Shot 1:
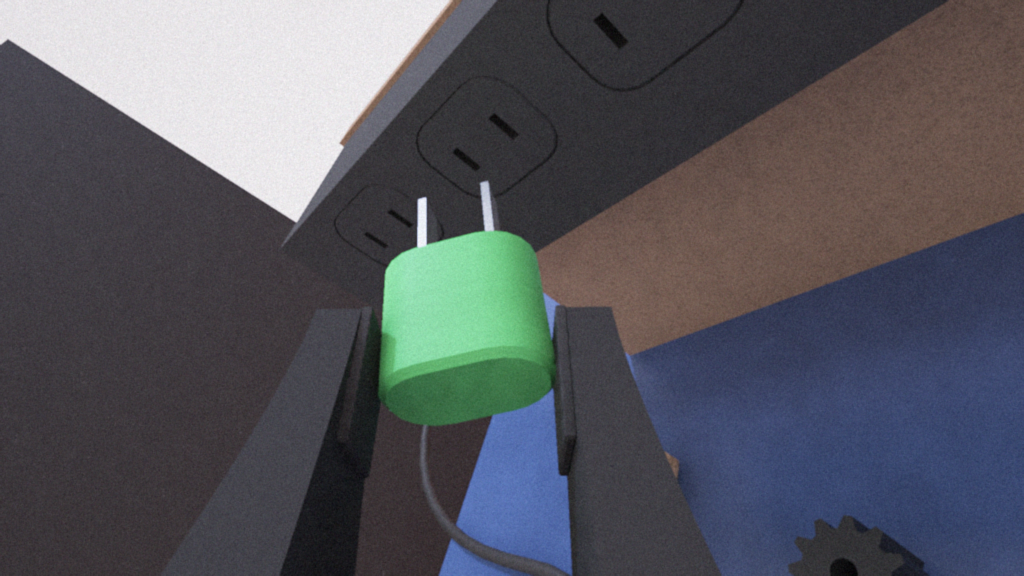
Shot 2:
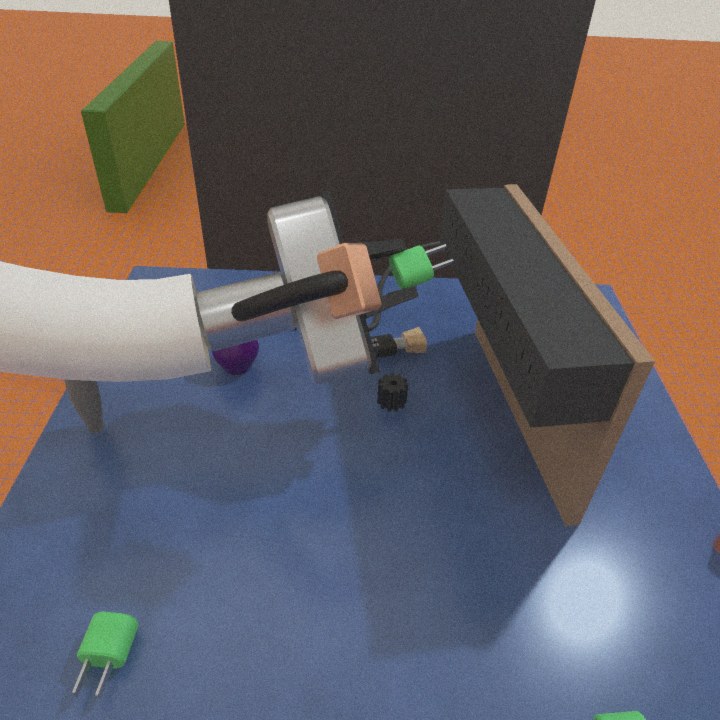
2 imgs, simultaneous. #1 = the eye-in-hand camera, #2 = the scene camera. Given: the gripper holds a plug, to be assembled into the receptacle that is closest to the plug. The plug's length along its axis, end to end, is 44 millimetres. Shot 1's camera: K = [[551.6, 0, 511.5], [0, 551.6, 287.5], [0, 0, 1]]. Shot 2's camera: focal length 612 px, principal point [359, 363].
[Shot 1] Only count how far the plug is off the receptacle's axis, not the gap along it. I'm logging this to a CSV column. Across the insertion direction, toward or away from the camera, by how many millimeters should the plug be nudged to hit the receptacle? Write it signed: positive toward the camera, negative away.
4.4

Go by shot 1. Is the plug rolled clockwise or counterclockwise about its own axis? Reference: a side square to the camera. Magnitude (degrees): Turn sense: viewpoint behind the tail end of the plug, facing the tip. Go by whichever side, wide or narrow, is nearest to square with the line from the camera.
16° counterclockwise

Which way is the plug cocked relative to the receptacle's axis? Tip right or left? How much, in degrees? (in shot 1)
15° left

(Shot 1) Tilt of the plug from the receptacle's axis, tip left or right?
left

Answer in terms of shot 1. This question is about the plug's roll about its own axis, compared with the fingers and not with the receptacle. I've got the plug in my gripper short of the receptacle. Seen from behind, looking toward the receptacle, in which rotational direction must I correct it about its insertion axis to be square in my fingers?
Clockwise

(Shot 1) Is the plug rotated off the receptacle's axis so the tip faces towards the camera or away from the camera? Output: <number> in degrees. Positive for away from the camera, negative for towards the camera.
+7

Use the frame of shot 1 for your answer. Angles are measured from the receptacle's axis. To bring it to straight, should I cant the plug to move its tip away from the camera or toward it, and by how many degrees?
Tip toward the camera, 7°

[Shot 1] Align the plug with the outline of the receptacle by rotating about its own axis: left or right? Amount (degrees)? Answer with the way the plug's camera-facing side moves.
35° left

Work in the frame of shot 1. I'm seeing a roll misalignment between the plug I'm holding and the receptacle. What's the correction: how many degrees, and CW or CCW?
35° CCW

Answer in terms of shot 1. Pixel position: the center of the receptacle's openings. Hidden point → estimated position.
[484, 143]

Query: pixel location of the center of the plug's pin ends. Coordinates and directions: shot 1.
[458, 200]

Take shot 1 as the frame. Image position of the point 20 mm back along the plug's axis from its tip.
[462, 275]

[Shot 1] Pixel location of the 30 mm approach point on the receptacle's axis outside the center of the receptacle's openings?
[446, 247]

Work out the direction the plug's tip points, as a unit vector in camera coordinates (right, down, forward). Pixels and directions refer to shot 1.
[-0.10, -0.76, 0.64]

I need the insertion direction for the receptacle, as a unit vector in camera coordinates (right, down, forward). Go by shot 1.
[0.20, -0.77, 0.61]

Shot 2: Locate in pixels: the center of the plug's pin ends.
[448, 254]

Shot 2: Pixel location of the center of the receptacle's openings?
[468, 255]

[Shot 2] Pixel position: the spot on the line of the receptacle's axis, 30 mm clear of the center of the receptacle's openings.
[429, 257]

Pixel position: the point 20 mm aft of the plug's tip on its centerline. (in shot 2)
[424, 262]

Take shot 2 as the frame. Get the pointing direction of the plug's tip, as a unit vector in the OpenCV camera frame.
[0.92, -0.36, 0.16]

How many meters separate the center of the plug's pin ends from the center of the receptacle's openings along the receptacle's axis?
0.0139 m

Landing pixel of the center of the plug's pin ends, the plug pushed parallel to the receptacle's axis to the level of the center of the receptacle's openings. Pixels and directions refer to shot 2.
[466, 253]

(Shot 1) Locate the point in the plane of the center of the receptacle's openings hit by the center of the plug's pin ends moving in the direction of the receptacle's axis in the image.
[474, 157]

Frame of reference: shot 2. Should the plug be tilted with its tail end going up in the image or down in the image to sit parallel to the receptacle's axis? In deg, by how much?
16° up

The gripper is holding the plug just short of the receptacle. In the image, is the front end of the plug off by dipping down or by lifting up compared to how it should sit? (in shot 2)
up
